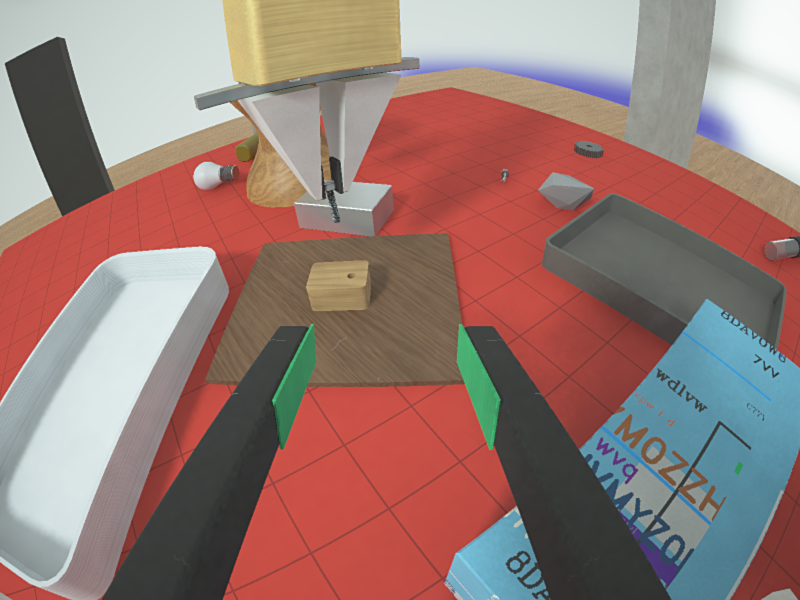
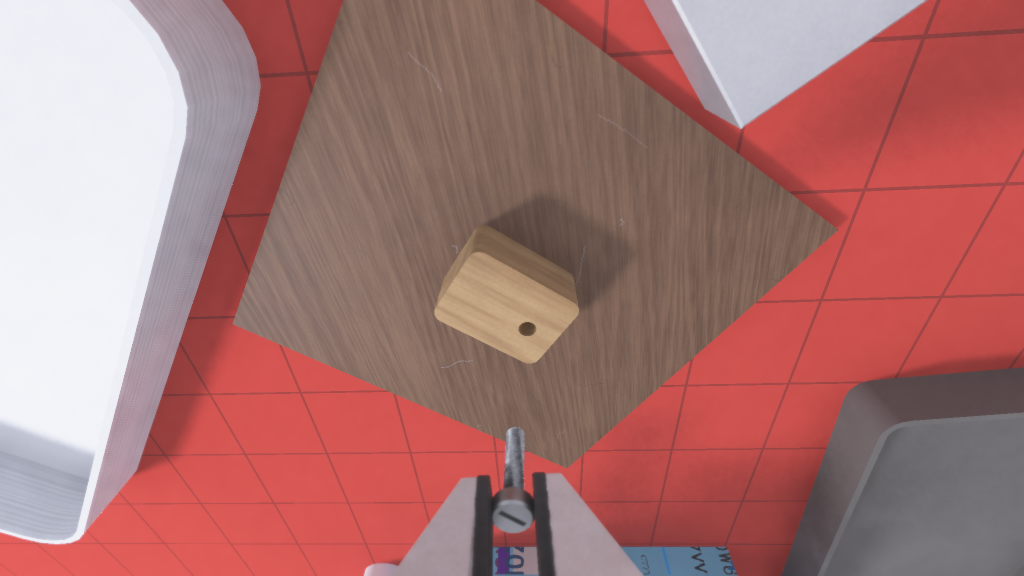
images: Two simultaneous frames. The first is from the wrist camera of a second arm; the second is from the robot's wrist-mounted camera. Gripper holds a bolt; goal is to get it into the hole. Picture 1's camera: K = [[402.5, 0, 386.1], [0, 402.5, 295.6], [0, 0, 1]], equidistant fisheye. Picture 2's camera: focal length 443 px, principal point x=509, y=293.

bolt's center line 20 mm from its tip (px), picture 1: x=328, y=186
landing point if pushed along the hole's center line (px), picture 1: x=347, y=277
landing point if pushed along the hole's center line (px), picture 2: x=517, y=328
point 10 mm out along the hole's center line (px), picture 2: x=527, y=351
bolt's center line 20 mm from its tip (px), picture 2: x=512, y=509
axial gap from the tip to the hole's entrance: 37.2 mm
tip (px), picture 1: x=337, y=222
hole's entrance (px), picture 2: x=527, y=329
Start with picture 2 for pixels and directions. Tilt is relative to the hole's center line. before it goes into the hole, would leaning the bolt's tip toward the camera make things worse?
no
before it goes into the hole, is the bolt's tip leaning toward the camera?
no
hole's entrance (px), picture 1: x=351, y=275
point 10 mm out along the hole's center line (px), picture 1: x=349, y=261
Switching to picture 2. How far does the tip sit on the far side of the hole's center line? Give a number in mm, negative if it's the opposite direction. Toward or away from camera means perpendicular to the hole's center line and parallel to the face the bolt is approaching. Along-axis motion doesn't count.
0.0
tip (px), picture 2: x=515, y=433
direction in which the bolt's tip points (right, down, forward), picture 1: [0.18, 0.84, 0.52]
